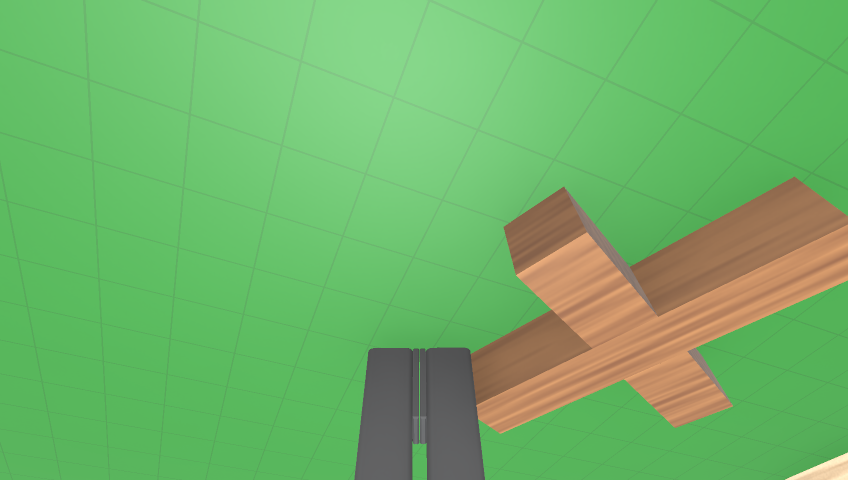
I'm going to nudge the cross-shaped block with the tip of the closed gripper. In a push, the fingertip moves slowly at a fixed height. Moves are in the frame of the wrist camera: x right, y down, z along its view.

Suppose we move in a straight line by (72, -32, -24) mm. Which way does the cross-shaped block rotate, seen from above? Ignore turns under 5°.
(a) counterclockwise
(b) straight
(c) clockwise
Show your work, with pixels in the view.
The push goes from (419, 362) to (715, 255).
In the view, it goes mostly right.
The center of mass is at (626, 323). Projected to the push's height, it's at (623, 316).
The push's line passes above the center of mass.
Pushing right, above the center of mass, turns it clockwise.
Answer: c

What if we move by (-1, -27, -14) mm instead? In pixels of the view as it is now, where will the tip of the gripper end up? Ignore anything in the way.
(416, 276)
